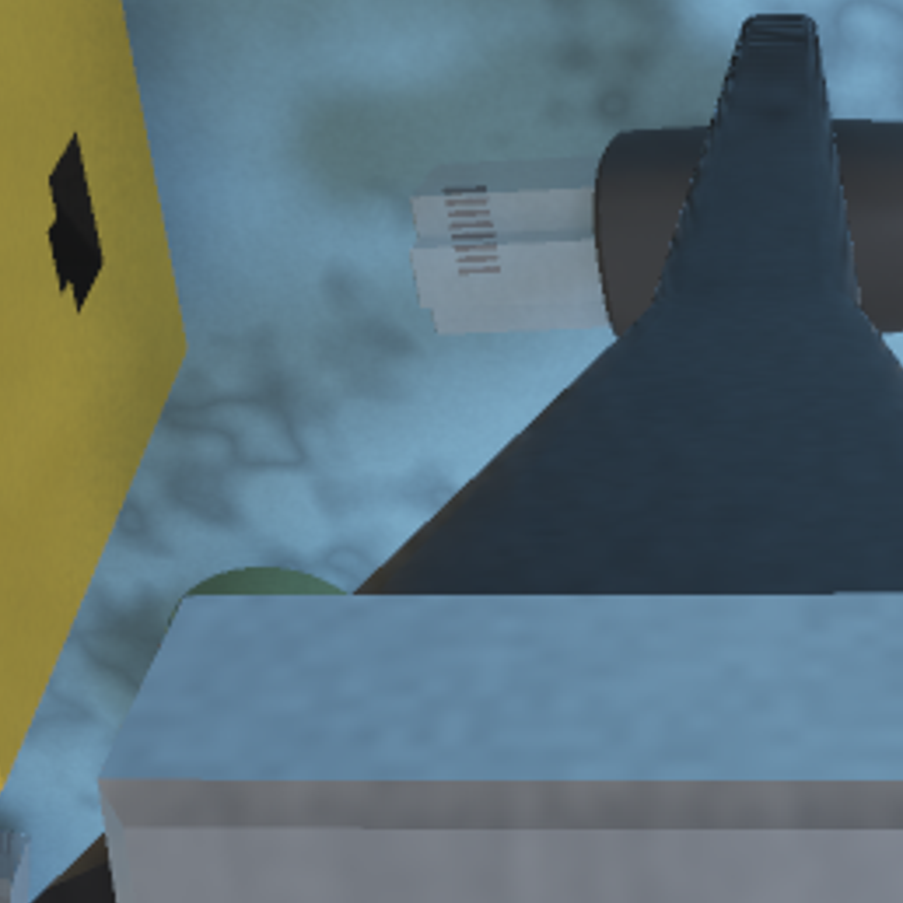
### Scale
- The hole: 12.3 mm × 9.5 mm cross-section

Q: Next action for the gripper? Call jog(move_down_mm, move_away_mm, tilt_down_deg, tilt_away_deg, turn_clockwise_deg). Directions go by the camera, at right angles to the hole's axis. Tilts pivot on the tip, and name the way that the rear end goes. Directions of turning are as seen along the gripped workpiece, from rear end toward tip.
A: jog(-2.4, -3.2, 2, 9, -9)
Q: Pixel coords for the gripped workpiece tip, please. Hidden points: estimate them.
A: (433, 249)
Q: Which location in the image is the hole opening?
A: (77, 222)
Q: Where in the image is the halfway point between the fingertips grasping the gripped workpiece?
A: (783, 208)
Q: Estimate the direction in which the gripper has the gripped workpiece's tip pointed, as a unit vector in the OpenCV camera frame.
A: [-0.98, 0.06, 0.20]
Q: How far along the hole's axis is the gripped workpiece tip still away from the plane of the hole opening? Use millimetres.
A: 27 mm
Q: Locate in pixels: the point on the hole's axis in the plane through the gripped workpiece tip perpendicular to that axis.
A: (425, 218)
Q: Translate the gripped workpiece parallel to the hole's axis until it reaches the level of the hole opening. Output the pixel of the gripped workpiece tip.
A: (91, 252)
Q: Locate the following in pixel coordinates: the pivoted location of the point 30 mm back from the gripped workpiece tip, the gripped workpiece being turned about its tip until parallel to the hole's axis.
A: (817, 244)
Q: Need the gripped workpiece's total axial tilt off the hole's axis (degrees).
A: 9°
